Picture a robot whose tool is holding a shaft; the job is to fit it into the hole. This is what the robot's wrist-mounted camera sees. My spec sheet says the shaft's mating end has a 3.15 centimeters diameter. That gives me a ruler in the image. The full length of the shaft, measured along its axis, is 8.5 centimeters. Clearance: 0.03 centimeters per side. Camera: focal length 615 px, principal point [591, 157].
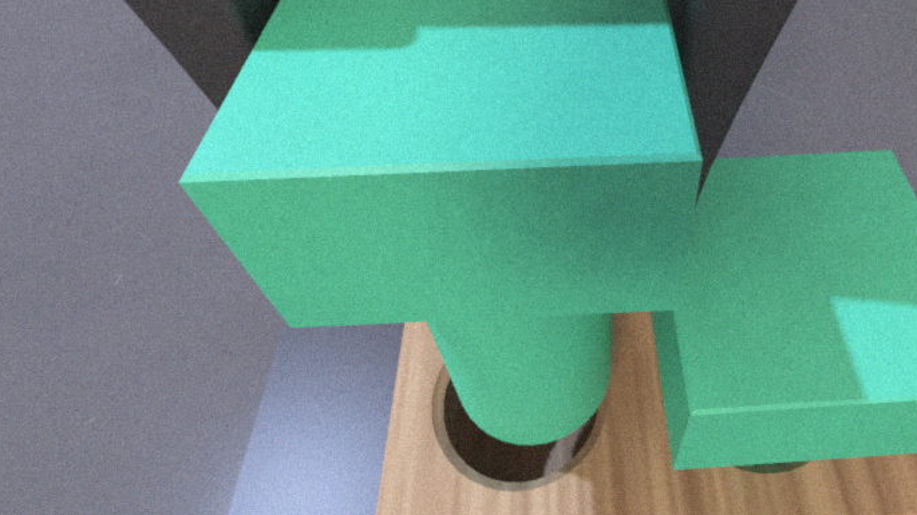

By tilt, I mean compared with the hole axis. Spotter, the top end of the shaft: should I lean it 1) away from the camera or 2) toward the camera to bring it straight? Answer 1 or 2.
2

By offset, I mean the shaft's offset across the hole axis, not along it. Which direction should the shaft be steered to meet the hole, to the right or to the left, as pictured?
It should be steered to the left.

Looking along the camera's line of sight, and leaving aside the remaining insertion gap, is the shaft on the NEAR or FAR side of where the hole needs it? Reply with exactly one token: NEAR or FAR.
FAR
